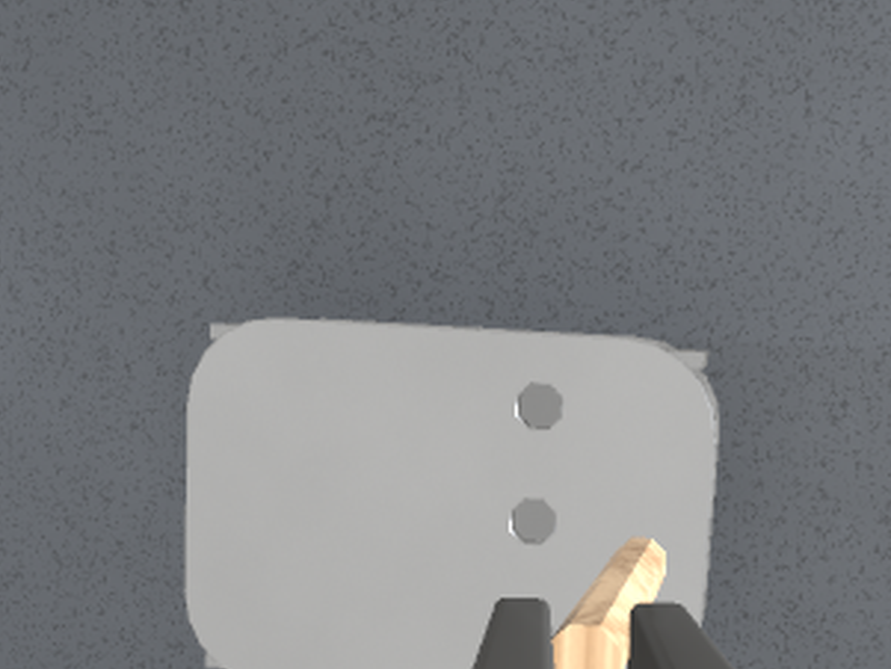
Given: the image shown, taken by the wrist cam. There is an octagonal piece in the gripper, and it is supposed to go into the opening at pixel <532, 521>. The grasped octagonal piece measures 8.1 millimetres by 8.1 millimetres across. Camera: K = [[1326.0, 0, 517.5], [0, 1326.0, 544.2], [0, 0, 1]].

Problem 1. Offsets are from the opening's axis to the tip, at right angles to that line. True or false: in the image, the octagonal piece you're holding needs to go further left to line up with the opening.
True
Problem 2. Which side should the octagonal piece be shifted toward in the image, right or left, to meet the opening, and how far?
Left, 24.2 mm
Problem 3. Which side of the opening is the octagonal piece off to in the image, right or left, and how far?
Right, 24.2 mm
